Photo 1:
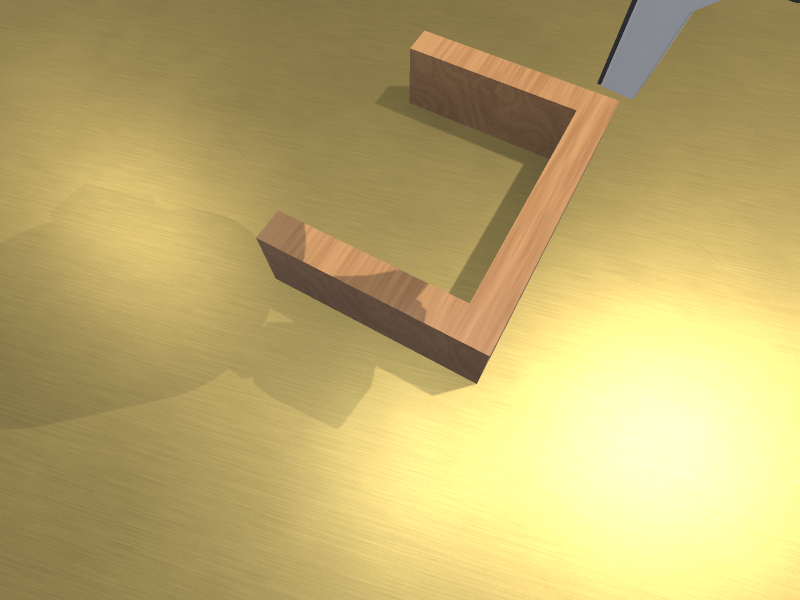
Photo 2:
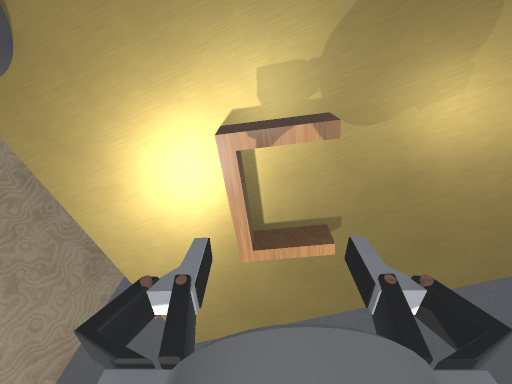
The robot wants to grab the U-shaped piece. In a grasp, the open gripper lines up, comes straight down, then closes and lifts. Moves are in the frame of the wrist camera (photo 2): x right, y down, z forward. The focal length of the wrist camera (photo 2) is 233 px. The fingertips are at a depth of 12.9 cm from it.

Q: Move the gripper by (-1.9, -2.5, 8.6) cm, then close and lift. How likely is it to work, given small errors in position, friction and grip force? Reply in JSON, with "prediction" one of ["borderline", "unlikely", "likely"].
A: {"prediction": "borderline"}
